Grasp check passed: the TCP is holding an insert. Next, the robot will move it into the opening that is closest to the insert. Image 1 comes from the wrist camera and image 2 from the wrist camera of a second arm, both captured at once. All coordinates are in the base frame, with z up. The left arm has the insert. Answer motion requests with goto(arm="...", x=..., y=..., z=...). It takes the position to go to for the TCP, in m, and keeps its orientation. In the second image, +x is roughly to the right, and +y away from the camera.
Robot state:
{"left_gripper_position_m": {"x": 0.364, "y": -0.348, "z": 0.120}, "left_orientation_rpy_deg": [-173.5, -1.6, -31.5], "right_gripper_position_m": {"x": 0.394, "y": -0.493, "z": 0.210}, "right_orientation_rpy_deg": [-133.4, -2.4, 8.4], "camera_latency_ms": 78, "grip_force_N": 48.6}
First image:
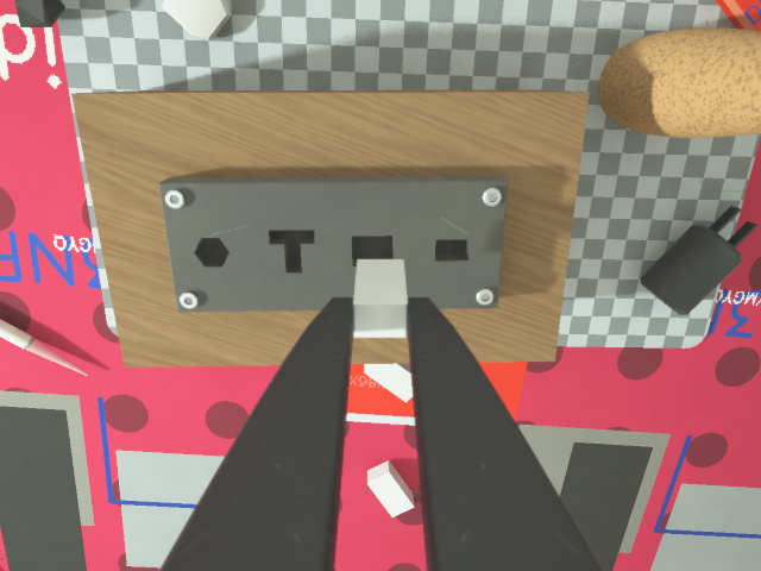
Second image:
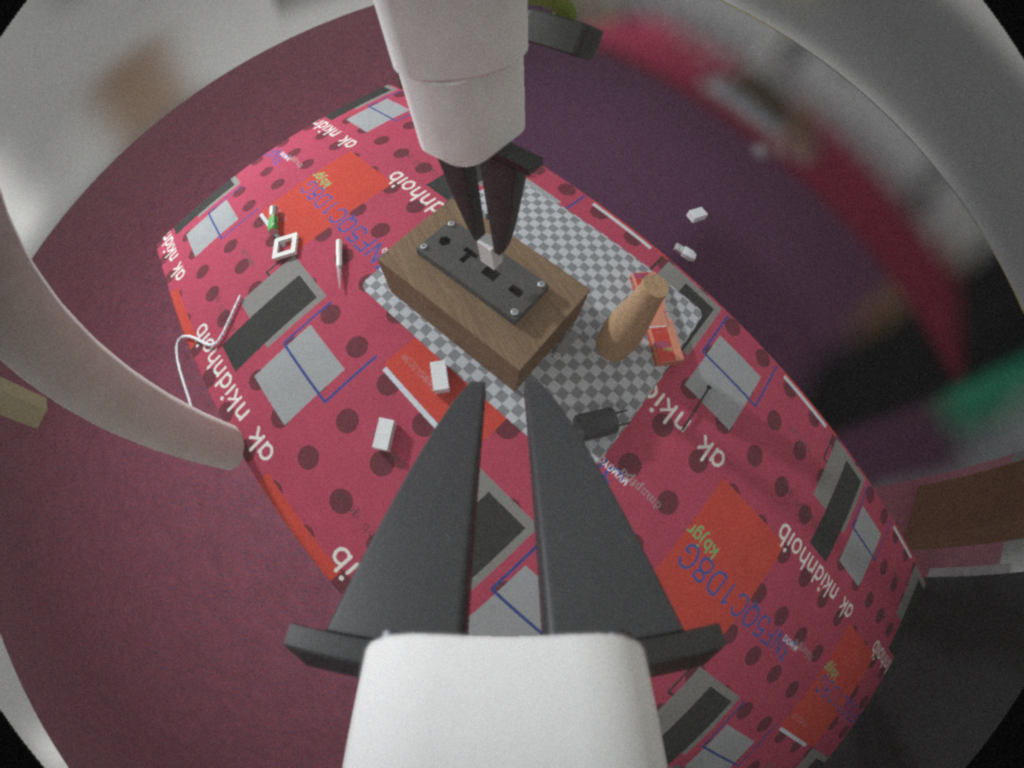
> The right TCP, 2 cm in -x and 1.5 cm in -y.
goto(arm="right", x=0.374, y=-0.508, z=0.210)
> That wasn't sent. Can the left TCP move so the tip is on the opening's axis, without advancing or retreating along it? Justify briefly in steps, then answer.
Now at {"x": 0.364, "y": -0.348, "z": 0.120}
Move by {"x": -0.001, "y": 0.002, "z": 0.000}
x: 0.364 - 0.001 = 0.363
y: -0.348 + 0.002 = -0.346
z: 0.120 + 0.000 = 0.120
So: goto(arm="left", x=0.363, y=-0.346, z=0.120)
